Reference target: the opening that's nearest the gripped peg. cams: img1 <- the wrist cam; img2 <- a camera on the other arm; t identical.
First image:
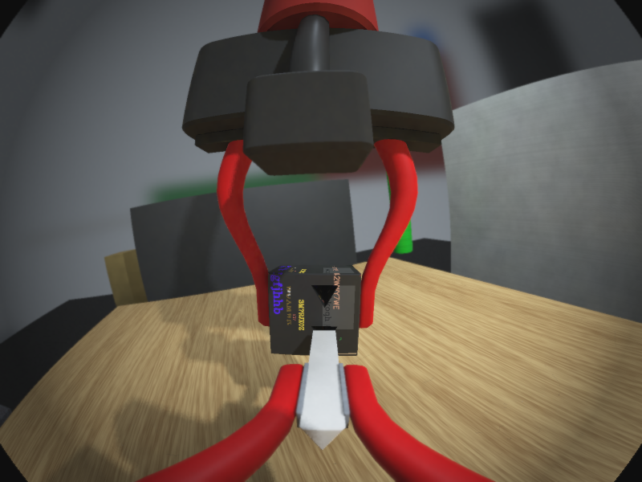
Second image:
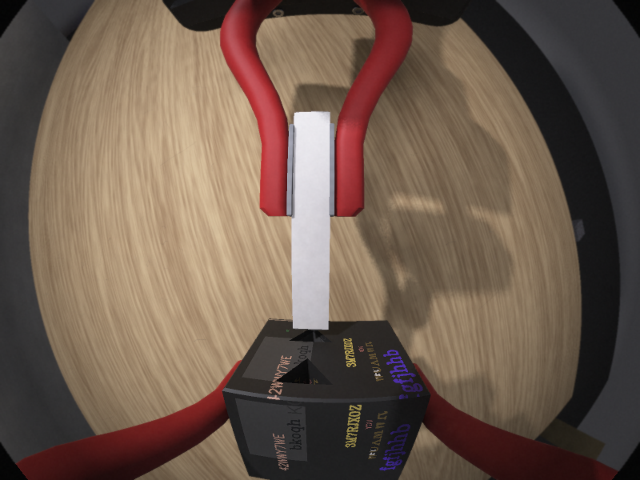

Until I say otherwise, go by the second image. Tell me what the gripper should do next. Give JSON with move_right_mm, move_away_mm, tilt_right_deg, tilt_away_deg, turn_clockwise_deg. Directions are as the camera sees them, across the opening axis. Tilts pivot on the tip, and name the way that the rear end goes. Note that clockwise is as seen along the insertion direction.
{"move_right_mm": 0.0, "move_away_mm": 0.0, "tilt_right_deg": 0, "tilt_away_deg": 0, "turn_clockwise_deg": 0}
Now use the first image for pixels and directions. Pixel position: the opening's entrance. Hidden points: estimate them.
(324, 333)
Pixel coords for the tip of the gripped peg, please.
(324, 336)
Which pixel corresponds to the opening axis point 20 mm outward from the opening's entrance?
(323, 355)
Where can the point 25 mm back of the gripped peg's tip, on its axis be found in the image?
(323, 366)
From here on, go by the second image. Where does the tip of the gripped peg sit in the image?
(311, 326)
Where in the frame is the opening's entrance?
(311, 336)
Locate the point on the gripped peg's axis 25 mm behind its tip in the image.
(311, 230)
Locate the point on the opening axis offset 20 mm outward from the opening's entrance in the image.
(311, 262)
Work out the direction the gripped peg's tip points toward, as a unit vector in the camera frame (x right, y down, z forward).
[-0.01, 1.00, 0.06]
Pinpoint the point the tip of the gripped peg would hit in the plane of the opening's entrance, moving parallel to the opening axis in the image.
(311, 336)
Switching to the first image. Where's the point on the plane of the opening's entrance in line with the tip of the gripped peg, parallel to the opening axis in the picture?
(324, 333)
